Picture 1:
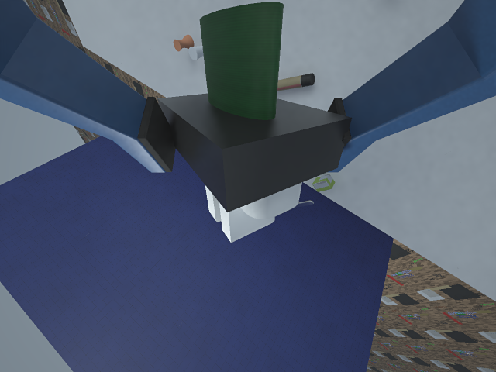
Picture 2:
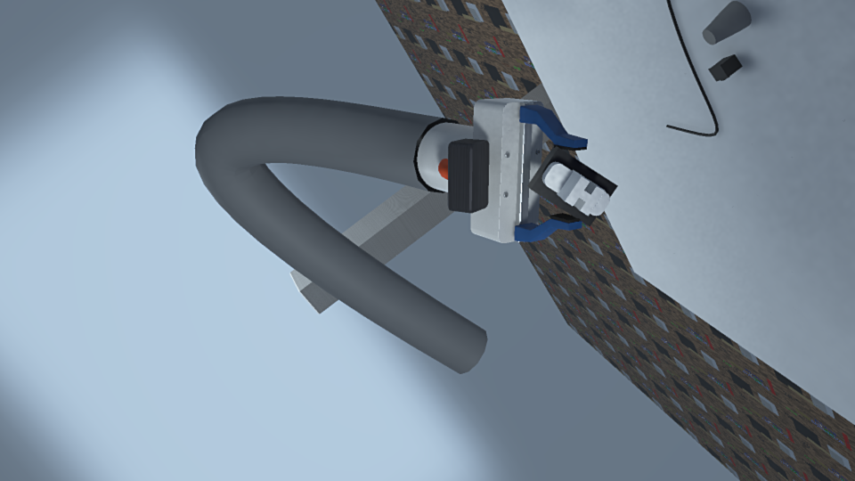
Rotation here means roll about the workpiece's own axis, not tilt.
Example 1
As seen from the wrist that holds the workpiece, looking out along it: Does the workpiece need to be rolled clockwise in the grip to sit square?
Yes
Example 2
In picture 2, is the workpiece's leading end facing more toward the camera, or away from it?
Toward
